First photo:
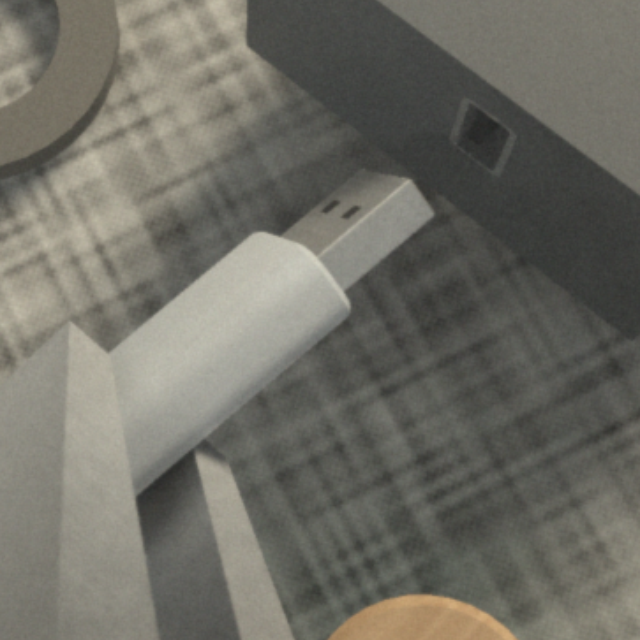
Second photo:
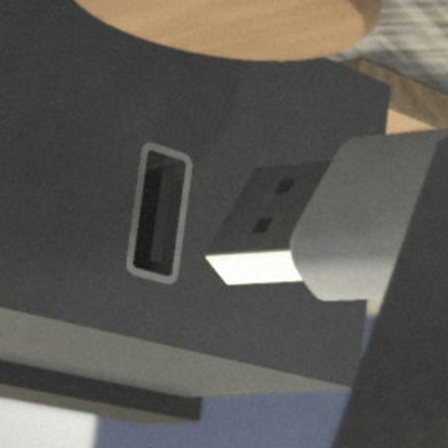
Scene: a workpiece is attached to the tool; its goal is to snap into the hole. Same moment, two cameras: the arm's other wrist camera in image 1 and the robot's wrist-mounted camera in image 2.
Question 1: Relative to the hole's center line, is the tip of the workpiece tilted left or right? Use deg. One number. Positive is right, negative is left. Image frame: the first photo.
+9

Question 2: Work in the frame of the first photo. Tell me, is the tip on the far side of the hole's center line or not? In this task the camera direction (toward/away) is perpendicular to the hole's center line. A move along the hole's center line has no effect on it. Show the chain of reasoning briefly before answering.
The first photo: tip at x=398, y=190, hole at x=482, y=137
The second photo: tip at x=240, y=225, hole at x=159, y=213
Let g be the gap along the axis, d the offset away from the first photo's camera, and s the offset to the right in the first photo
s ≈ -2.8 mm
In the first photo it looks 9.0 mm out along the axis: 0.94 g + 0.33 d = 9.0
In the second photo it looks 2.5 mm across the axis (down is positive): -0.87 d - 0.48 s = 2.5
Solving: g = 10.0 mm, d = -1.3 mm
Answer: no

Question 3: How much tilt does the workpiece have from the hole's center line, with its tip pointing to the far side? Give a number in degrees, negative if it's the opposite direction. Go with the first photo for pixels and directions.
-1

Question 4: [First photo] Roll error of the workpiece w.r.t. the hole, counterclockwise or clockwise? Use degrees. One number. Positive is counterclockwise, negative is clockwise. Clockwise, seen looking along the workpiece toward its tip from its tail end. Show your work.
Across its tip, its midline runs from x=385, y=172 to x=411, y=208
Matched to the hole, that would run from x=382, y=173 to x=414, y=207
So it's rolled about 29° clockwise
Answer: -29
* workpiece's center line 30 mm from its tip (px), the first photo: x=159, y=390
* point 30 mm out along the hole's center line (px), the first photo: x=286, y=368
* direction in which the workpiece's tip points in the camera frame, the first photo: [0.77, -0.62, 0.16]
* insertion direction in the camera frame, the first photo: [0.65, -0.73, 0.20]
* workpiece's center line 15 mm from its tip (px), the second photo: x=362, y=216
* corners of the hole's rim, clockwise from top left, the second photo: x=147, y=148, x=186, y=161, x=171, y=277, x=131, y=267
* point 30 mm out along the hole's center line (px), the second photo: x=362, y=180
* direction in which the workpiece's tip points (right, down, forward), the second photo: [-0.86, 0.02, 0.51]
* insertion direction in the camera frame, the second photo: [-0.77, 0.06, 0.64]
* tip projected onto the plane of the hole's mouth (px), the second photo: x=179, y=234
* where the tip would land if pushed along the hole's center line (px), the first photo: x=462, y=115

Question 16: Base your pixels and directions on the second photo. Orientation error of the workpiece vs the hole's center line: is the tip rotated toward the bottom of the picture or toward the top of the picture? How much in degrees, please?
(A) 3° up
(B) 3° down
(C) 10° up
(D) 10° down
A

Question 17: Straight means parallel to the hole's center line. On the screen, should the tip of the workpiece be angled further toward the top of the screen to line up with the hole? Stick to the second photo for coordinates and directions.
No

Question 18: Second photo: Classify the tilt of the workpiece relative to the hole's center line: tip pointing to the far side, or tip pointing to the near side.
near side

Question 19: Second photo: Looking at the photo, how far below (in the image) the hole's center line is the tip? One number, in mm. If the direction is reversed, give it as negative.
+2.4

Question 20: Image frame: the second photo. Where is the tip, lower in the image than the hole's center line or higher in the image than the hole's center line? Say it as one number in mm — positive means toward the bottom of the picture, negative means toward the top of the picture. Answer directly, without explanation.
+2.4
